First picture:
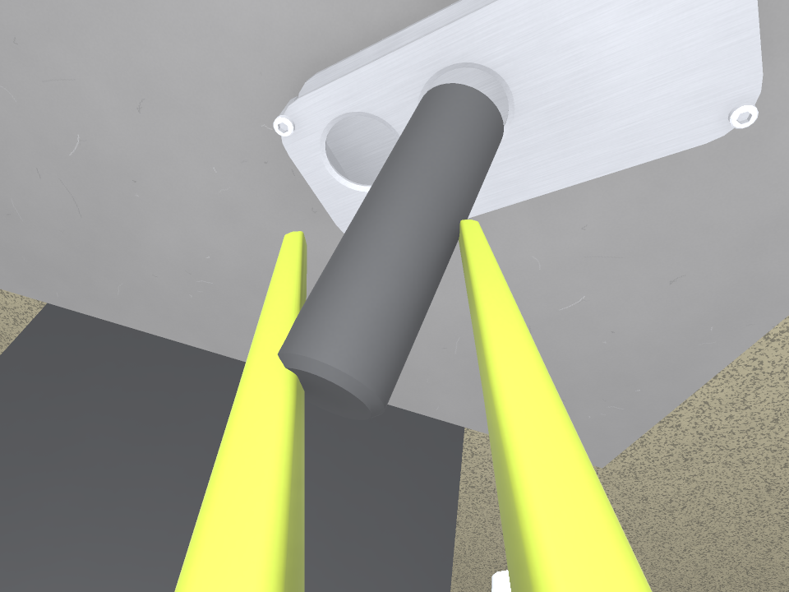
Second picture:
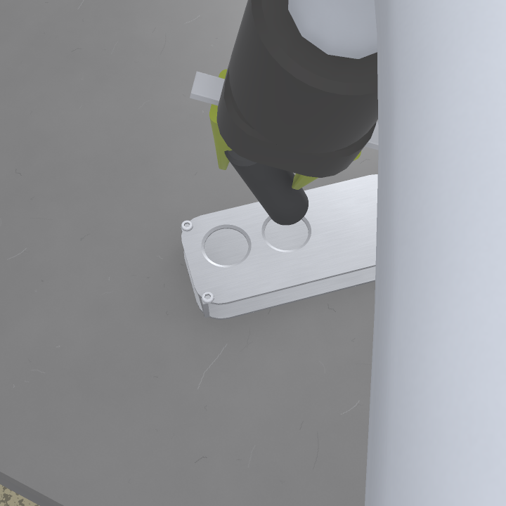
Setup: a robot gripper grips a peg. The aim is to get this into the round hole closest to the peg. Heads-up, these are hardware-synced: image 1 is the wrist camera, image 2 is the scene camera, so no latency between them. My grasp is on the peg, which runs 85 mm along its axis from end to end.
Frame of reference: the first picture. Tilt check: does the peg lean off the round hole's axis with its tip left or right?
right
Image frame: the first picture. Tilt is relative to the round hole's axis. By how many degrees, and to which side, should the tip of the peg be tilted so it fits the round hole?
12° to the left
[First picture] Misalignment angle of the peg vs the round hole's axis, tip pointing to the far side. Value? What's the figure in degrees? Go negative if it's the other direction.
-15
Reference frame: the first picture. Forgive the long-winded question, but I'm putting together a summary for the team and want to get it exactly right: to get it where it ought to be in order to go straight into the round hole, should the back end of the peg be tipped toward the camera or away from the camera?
Toward
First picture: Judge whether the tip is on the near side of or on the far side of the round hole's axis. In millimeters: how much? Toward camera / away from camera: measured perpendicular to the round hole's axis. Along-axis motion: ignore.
near side, 5.8 mm
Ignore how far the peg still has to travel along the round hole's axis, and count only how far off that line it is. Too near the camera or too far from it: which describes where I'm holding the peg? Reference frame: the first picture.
Too near the camera.
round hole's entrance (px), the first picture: x=465, y=112
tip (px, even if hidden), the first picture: x=462, y=118
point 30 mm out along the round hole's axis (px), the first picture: x=456, y=162
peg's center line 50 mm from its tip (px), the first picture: x=392, y=258
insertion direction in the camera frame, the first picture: [0.17, -0.69, 0.71]
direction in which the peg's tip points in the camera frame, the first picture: [0.38, -0.80, 0.47]
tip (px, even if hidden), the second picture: x=288, y=206
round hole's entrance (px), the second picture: x=286, y=230
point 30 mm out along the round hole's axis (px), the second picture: x=287, y=201
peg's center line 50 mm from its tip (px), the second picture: x=265, y=171
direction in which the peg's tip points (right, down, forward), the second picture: [0.28, 0.33, 0.90]
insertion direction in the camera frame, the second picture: [0.01, 0.52, 0.86]
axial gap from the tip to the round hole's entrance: 16.5 mm
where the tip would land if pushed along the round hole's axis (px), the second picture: x=288, y=222
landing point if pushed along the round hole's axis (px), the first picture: x=466, y=93
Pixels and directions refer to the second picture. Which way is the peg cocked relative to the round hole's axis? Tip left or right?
right
